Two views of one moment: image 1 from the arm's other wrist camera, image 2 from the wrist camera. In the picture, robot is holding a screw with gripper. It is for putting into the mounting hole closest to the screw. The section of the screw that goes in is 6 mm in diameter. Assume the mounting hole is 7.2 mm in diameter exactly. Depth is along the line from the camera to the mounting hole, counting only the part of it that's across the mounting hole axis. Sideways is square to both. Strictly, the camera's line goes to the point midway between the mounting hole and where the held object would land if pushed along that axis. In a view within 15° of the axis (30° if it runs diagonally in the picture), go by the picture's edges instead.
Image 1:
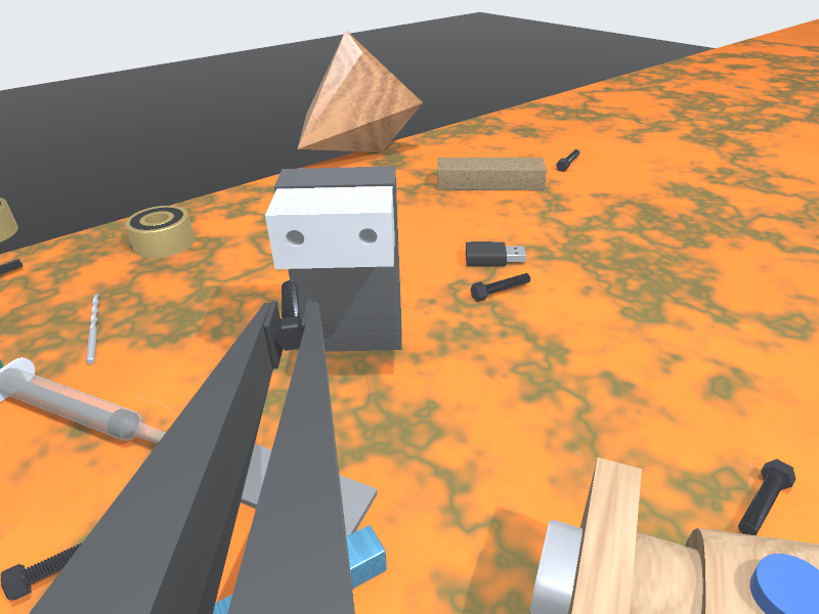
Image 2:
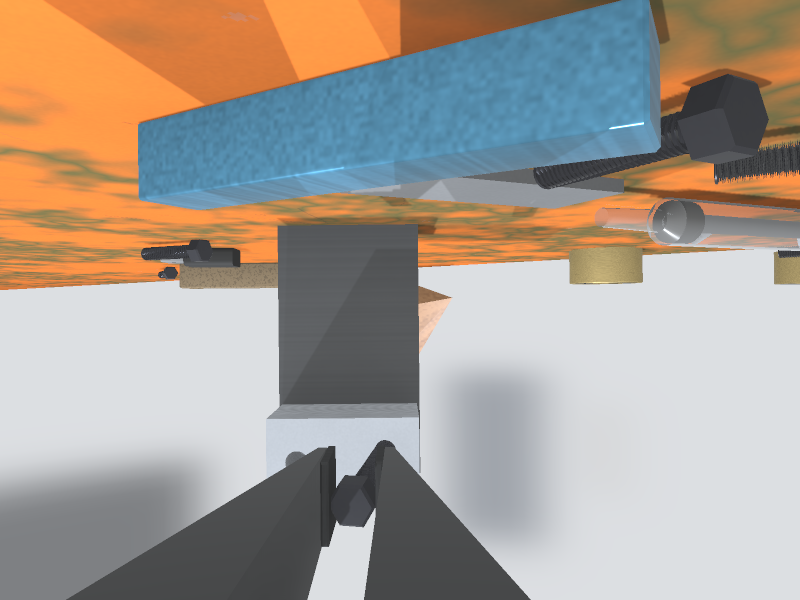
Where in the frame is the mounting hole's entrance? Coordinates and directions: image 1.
x=295, y=238
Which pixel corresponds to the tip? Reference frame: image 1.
x=289, y=287
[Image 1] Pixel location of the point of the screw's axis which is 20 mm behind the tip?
x=290, y=314
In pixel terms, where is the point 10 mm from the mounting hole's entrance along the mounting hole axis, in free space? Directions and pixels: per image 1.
x=290, y=251
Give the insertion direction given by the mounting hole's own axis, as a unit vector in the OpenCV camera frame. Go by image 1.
[-0.01, -0.58, 0.82]
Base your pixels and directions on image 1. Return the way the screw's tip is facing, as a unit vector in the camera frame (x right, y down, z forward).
[-0.20, -0.49, 0.85]
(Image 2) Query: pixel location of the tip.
x=385, y=450
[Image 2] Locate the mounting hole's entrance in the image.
x=387, y=461
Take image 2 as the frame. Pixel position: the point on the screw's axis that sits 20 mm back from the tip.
x=368, y=478
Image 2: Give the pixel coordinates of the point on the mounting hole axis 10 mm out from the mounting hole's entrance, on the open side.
x=386, y=471
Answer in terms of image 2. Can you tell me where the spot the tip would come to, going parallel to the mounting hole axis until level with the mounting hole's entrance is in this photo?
x=387, y=432
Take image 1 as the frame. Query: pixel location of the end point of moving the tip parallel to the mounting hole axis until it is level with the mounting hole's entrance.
x=297, y=258
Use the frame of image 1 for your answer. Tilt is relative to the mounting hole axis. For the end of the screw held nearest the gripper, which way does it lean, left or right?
right
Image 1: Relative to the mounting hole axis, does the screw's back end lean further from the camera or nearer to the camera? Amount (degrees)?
9° nearer
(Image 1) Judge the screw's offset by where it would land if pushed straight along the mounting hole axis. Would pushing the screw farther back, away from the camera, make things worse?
Yes
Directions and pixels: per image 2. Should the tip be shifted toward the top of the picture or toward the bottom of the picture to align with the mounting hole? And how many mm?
9.2 mm down
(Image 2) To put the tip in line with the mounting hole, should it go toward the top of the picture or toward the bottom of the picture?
Down
